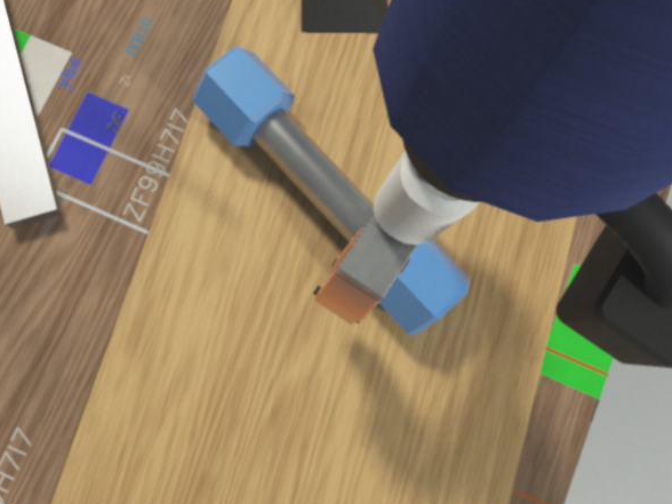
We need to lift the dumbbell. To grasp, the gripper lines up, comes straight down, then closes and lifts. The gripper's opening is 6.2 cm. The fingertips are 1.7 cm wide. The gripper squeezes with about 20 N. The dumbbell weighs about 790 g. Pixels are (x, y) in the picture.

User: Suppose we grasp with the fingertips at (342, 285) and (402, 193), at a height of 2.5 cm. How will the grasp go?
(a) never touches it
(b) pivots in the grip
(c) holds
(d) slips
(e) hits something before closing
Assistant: d
